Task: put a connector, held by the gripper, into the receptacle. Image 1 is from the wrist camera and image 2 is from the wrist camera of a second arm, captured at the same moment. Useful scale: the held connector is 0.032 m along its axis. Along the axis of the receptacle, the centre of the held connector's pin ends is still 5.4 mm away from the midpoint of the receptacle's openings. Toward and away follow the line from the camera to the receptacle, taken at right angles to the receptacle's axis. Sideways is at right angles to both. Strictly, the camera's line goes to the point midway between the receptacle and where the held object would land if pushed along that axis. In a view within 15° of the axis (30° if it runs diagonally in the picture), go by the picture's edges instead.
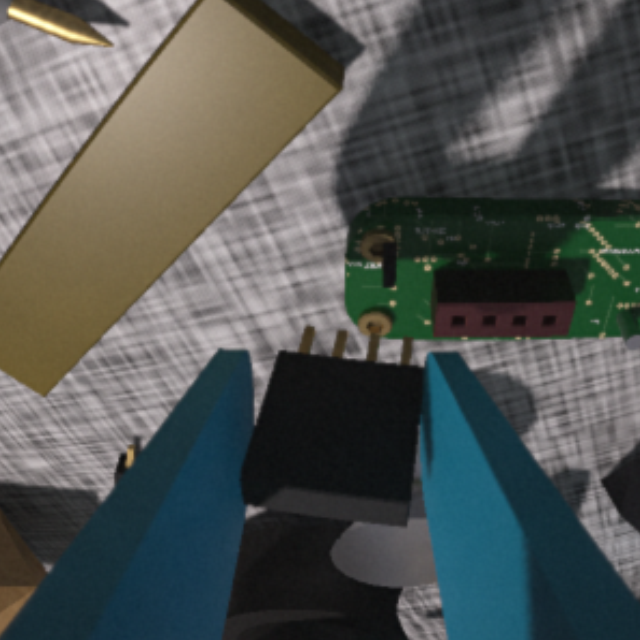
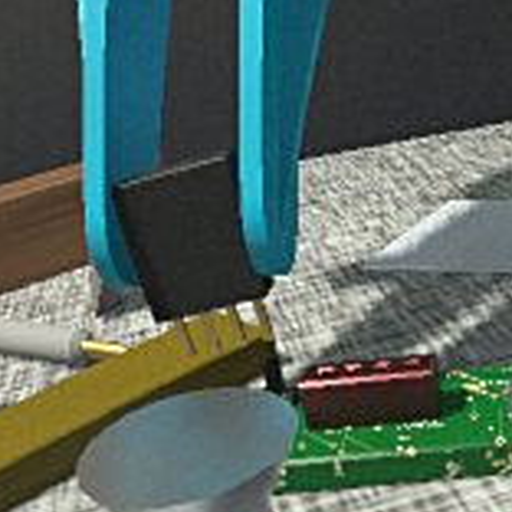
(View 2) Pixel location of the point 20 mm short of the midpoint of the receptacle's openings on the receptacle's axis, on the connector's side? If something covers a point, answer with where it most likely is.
(346, 254)
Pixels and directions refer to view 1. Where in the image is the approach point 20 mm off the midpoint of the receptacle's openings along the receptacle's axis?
(523, 414)
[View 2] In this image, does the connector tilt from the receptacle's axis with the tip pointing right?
Yes
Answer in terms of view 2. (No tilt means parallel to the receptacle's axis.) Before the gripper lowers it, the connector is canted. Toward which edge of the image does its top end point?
Left
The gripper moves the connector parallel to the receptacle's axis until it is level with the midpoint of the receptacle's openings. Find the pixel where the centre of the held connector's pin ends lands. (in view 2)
(236, 375)
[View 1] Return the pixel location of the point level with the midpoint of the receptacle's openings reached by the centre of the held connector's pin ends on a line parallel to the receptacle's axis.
(359, 311)
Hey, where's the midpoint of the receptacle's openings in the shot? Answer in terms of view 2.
(366, 368)
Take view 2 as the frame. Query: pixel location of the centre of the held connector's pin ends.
(230, 347)
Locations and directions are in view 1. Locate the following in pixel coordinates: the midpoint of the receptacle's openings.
(505, 322)
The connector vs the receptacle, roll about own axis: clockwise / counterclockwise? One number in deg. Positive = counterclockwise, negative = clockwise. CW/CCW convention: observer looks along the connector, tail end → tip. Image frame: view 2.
0
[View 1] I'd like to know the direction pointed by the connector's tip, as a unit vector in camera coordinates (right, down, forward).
[0.16, -0.47, 0.87]
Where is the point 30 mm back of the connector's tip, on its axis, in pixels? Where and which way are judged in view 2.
(174, 179)
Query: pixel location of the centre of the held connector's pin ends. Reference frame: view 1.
(358, 335)
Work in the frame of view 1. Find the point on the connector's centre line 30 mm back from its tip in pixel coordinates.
(325, 493)
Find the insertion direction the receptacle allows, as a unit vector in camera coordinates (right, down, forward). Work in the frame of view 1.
[0.04, -0.48, 0.88]
